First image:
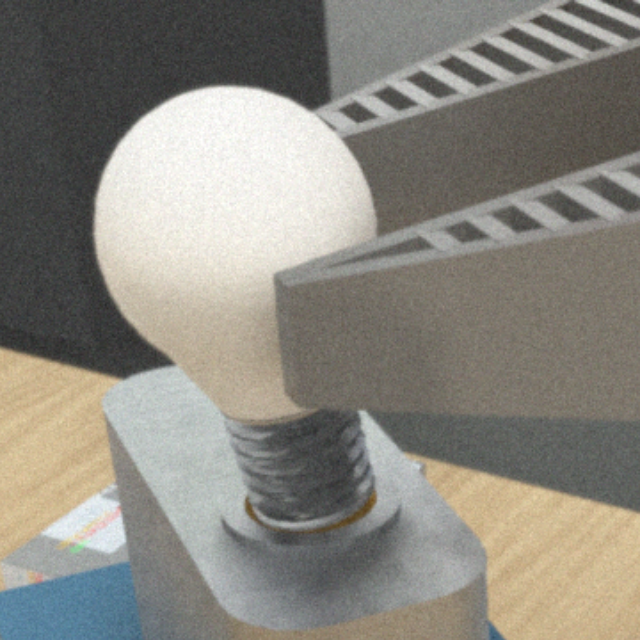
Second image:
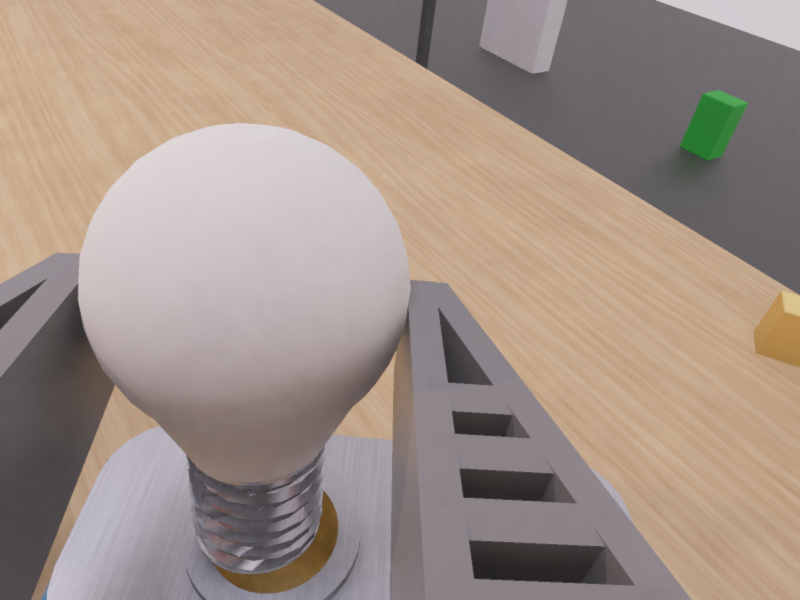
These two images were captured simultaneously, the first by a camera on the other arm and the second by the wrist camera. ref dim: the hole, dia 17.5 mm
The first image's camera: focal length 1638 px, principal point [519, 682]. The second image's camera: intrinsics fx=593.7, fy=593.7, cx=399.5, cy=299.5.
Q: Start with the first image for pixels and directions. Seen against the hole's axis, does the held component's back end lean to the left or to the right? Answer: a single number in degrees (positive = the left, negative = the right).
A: 9

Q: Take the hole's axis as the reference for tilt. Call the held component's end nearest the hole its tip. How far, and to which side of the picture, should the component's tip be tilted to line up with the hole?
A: 9° to the left

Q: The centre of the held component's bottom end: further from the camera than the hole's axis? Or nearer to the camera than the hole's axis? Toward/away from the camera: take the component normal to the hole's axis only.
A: Nearer

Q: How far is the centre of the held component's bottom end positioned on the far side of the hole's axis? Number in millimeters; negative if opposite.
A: -1.9

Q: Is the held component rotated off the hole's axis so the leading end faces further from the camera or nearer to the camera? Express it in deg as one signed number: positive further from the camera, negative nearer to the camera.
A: 3

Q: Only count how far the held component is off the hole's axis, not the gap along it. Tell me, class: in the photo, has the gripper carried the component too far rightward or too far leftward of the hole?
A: It has carried it too far rightward.
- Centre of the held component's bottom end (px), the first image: [315, 496]
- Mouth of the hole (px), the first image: [310, 499]
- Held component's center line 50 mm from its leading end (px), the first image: [205, 124]
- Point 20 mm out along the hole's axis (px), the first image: [297, 359]
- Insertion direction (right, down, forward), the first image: [0.01, 0.81, 0.58]
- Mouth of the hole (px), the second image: [274, 528]
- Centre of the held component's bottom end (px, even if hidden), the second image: [258, 521]
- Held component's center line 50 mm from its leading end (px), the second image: [252, 162]
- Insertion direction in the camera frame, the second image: [-0.11, 0.76, 0.65]
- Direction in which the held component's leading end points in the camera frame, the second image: [-0.11, 0.86, 0.51]
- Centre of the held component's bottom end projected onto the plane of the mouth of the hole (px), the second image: [259, 527]
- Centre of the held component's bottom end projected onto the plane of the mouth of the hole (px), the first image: [316, 506]

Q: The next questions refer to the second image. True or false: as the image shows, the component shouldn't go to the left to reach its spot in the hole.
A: True

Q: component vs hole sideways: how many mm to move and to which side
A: 2.0 mm, right

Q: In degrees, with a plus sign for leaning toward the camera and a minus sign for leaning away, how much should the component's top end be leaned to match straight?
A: +10°

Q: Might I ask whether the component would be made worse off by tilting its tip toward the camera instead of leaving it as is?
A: Yes
